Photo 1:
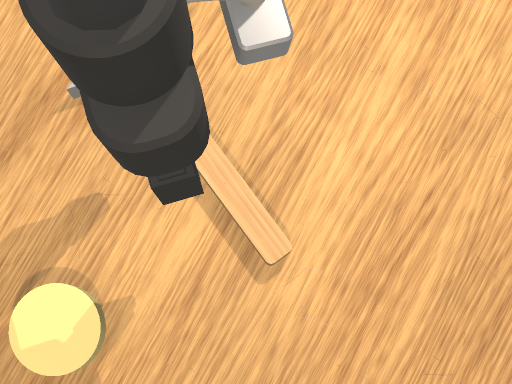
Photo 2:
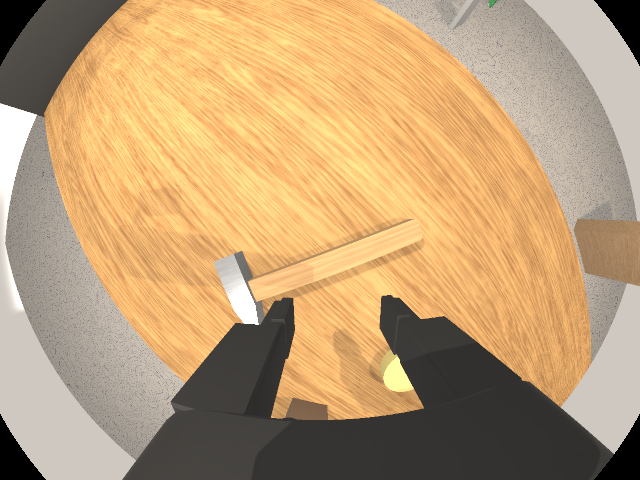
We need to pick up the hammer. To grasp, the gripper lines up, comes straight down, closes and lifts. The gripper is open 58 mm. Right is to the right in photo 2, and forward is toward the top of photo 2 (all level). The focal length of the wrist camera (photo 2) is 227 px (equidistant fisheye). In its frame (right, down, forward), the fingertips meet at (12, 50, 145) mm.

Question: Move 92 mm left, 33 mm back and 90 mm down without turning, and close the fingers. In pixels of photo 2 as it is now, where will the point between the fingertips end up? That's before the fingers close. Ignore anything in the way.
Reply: (248, 307)

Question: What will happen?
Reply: It's held firmly, and lifts cleanly.
